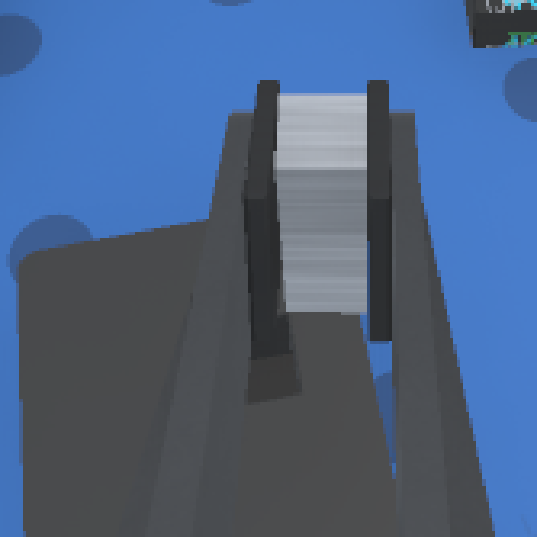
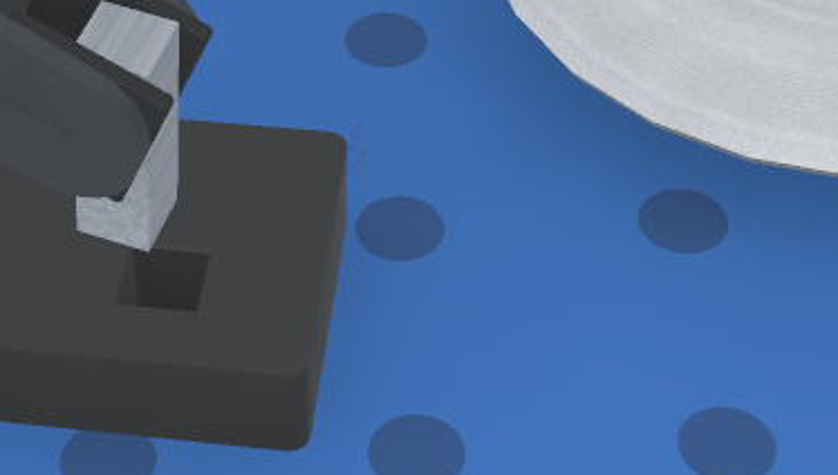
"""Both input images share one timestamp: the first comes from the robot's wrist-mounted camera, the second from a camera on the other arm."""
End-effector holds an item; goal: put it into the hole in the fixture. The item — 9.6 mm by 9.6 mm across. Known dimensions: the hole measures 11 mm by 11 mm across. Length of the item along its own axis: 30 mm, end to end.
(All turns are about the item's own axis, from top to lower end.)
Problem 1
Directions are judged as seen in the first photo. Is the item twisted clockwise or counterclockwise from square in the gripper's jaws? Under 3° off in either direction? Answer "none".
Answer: none

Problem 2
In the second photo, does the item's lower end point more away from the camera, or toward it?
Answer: Away
